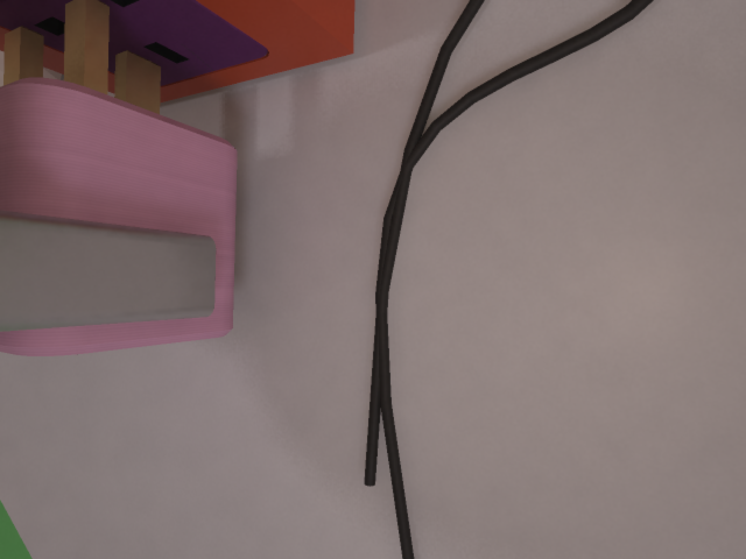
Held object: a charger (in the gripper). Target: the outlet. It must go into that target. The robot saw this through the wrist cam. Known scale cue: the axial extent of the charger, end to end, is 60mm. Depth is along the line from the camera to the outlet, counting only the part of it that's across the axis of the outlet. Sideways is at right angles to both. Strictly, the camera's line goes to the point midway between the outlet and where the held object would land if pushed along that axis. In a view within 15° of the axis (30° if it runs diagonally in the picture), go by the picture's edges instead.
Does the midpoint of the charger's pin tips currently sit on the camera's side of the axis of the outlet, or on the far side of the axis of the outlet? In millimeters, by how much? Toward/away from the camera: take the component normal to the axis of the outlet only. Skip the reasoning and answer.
Far side, 3.5 mm

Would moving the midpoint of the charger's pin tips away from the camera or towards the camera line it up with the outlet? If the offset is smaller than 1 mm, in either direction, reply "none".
Towards

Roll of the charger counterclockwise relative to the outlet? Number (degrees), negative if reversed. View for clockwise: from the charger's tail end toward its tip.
0

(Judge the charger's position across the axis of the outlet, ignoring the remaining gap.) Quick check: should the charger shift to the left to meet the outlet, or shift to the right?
It should shift to the right.

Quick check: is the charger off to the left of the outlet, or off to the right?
It's off to the left.

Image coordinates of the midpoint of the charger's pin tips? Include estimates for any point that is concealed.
(104, 42)

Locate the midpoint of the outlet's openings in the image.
(134, 36)

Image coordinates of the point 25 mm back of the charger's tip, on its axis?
(102, 164)

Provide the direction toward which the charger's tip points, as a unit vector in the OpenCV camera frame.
[0.03, -1.00, -0.01]

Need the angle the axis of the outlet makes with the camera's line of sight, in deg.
65 degrees

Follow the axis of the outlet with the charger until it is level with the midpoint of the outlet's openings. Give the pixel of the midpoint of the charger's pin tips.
(104, 36)
